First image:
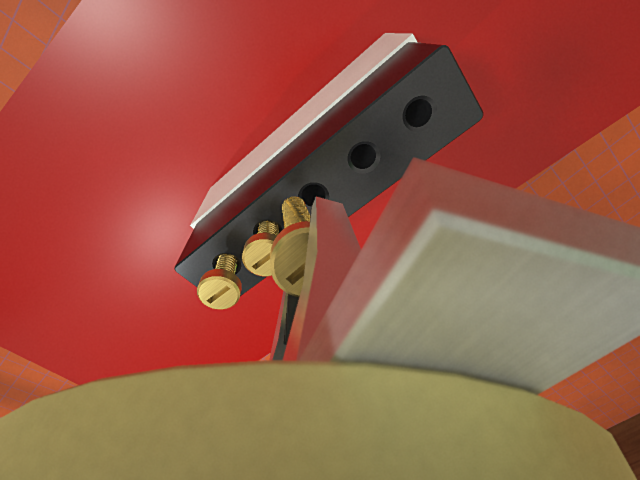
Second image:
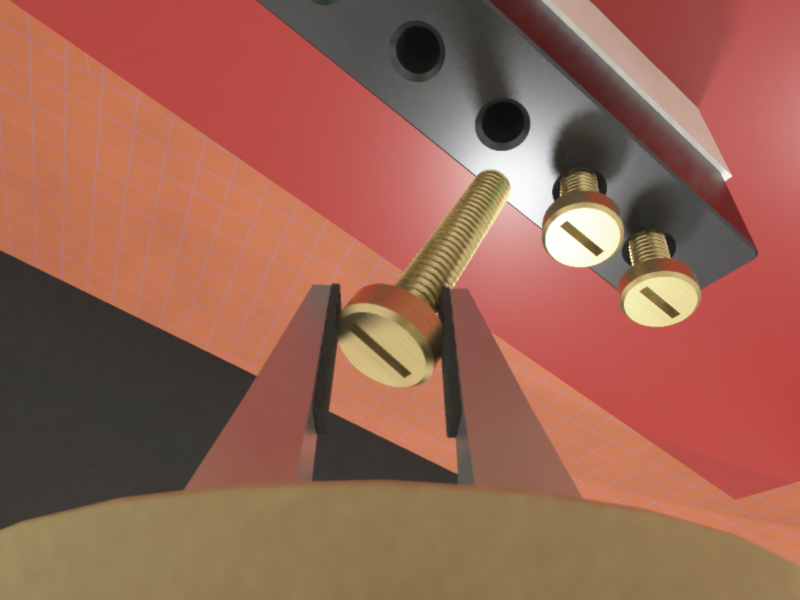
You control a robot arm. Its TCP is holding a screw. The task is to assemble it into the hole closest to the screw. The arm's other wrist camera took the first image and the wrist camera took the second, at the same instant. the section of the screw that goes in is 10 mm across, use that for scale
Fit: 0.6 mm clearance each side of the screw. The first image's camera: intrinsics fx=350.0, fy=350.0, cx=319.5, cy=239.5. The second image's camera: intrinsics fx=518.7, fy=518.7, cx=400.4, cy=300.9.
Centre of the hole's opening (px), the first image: [313, 197]
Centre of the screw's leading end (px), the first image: [294, 207]
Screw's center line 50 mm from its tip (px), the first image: [304, 248]
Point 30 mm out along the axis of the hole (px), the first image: [317, 229]
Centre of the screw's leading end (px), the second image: [492, 186]
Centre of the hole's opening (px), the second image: [502, 125]
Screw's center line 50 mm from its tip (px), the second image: [409, 308]
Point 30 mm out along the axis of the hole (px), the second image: [491, 181]
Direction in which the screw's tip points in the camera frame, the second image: [0.43, -0.60, 0.67]
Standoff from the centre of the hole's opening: 15.8 mm
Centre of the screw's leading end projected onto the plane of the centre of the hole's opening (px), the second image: [497, 157]
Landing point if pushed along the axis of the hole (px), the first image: [294, 192]
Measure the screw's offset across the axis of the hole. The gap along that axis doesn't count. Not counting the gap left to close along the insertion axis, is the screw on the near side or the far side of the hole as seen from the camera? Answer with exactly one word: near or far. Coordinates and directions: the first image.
near
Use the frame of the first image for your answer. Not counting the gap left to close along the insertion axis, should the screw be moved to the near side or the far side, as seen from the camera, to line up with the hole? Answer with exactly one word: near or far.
far
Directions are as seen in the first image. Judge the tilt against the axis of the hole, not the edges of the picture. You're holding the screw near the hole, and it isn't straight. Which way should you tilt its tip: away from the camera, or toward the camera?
toward
